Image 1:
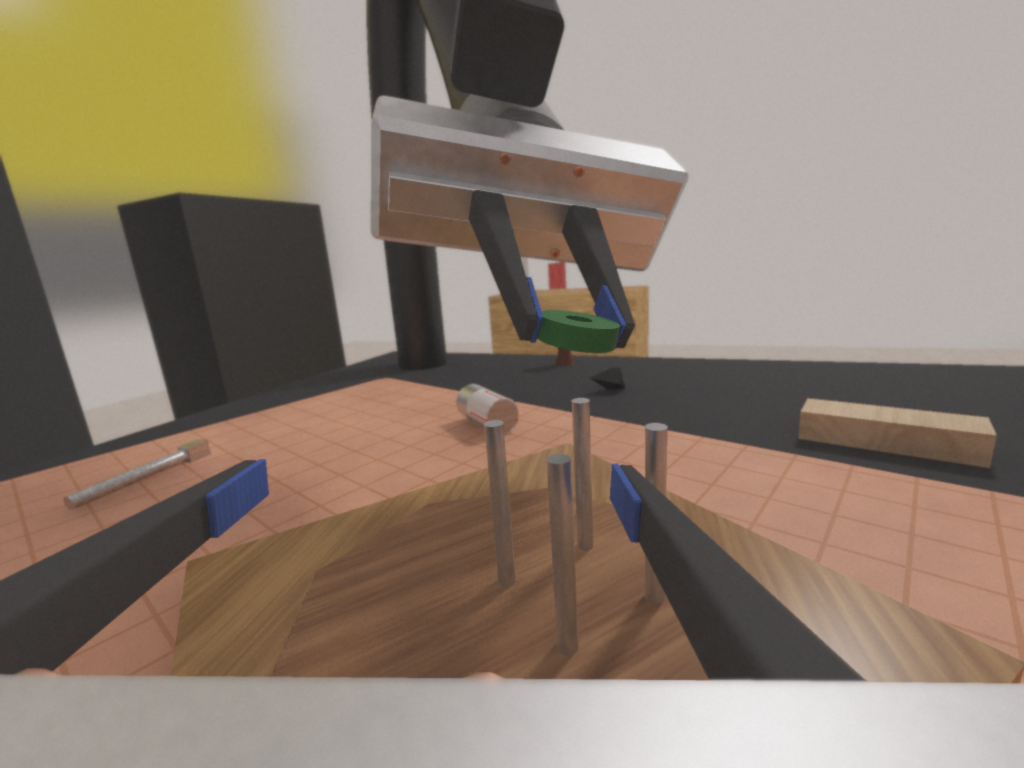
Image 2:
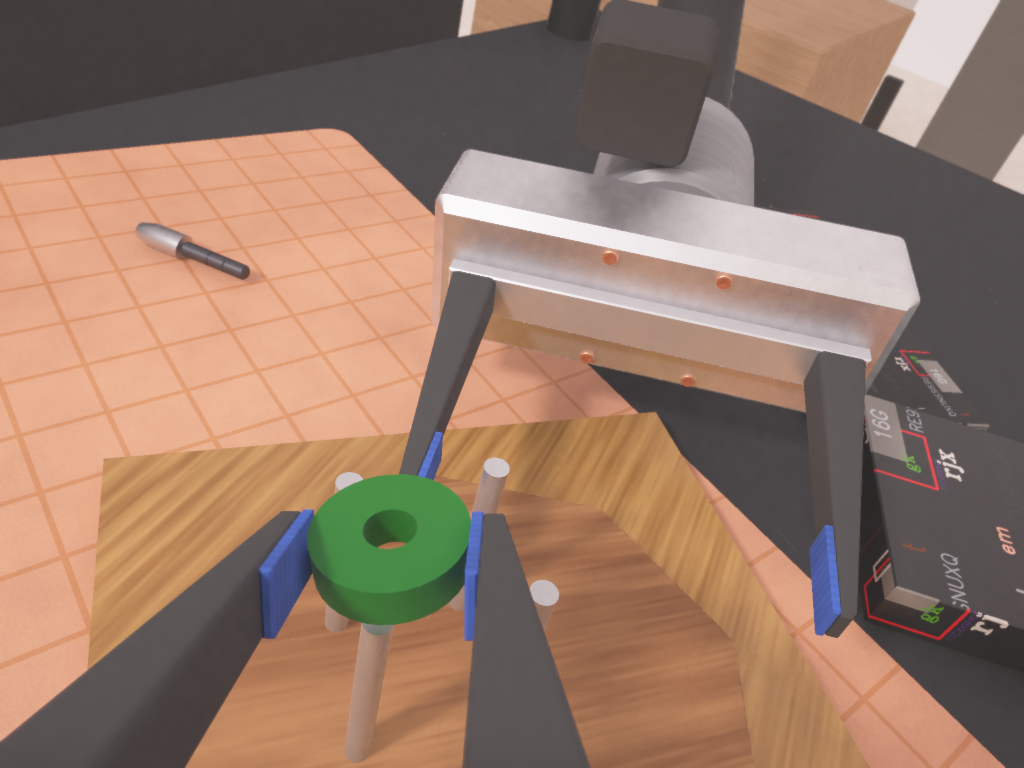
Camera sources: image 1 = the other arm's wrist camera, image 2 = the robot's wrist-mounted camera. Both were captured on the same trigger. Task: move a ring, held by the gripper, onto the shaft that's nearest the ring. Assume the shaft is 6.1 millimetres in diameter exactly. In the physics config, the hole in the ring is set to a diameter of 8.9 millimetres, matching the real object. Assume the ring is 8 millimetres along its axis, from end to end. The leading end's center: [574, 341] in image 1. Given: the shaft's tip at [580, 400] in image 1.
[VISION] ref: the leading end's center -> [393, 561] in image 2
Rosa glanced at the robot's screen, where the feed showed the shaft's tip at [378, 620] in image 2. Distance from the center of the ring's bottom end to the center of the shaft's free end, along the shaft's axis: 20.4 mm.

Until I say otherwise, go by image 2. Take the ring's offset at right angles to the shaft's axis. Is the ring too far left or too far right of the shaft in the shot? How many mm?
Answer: Right, 1.0 mm
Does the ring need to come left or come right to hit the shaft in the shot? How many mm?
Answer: Left, 1.0 mm
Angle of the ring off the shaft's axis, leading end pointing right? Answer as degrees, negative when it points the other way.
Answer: 11
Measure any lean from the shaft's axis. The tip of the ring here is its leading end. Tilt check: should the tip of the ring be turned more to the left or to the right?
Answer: left
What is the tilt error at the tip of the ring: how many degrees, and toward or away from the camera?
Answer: 6° toward the camera
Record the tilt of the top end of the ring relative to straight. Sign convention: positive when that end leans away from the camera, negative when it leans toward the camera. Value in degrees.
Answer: 6°
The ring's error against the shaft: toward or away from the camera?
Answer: Toward
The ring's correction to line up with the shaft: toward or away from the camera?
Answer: Away
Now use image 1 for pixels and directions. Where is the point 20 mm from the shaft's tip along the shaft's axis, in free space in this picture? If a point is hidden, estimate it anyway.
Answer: [578, 343]
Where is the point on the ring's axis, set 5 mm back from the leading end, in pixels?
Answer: [577, 327]
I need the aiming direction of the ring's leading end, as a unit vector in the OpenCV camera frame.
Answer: [-0.13, 0.94, 0.32]
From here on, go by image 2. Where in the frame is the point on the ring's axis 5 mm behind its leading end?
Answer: [391, 540]
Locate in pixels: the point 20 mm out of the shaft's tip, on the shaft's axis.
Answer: [388, 558]
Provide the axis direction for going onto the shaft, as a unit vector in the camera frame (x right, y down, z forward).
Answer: [-0.20, 0.73, 0.65]
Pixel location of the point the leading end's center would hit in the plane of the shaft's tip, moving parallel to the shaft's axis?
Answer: [382, 625]
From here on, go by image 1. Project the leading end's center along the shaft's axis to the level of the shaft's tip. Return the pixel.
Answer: [577, 400]
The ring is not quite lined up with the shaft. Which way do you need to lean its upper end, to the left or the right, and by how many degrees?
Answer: To the left, 12°
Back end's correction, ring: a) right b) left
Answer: b
